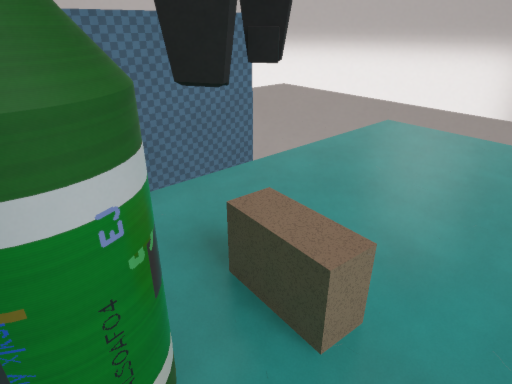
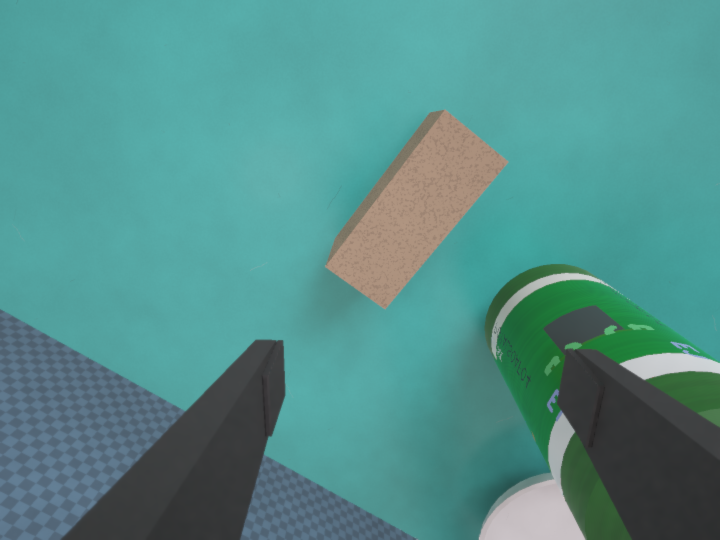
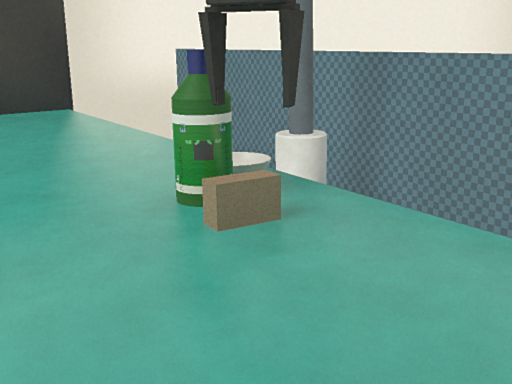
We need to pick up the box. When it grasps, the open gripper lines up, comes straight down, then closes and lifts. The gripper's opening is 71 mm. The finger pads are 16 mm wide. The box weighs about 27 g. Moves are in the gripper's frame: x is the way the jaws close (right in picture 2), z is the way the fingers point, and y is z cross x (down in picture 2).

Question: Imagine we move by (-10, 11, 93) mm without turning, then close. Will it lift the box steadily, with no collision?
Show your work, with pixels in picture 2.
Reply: Open fingertips: (301, 283) and (455, 287)
Their height above the table: 23 mm
Way in: clear.
The fingers overlap it by 24 mm from their tips.
They meet a corner or a slope.
That's too steep for friction to hold.
Answer: No
